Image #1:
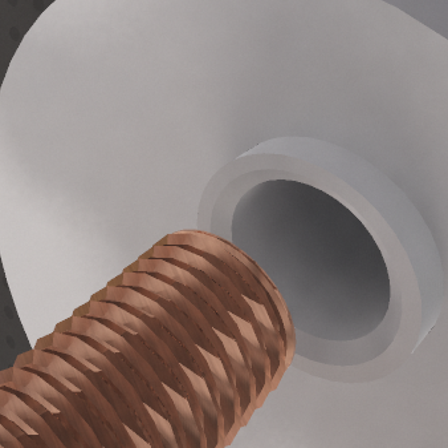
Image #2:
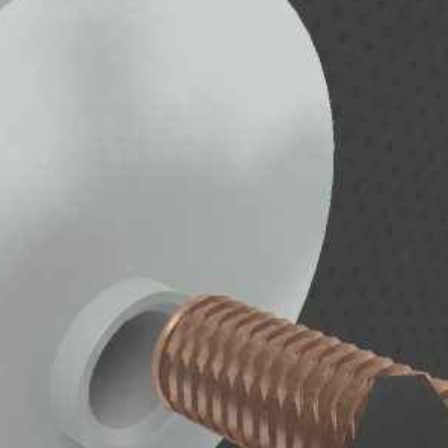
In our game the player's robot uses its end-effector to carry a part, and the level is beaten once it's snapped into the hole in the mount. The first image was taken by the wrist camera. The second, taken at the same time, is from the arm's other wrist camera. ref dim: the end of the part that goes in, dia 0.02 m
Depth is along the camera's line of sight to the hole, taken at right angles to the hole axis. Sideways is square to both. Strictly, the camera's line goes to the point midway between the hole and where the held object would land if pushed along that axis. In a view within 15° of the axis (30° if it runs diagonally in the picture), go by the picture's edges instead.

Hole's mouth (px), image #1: (297, 265)
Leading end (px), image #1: (222, 301)
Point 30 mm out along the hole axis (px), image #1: (152, 391)
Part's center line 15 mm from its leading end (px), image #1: (151, 372)
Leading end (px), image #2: (195, 351)
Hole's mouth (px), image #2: (145, 373)
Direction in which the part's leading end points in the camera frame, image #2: [-0.76, -0.13, 0.63]
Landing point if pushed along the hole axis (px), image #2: (162, 334)
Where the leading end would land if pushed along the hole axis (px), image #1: (254, 274)
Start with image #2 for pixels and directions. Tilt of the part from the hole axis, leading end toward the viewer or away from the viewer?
Away
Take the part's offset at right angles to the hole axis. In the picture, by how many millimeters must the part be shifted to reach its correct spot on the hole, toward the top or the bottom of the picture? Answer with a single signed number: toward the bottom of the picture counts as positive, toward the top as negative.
+6.7 mm
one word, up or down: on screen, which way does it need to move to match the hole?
down
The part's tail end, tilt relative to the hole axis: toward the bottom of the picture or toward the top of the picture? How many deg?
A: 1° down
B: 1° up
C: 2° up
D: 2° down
C
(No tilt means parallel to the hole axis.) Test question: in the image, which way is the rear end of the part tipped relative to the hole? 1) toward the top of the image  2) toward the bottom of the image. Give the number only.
1
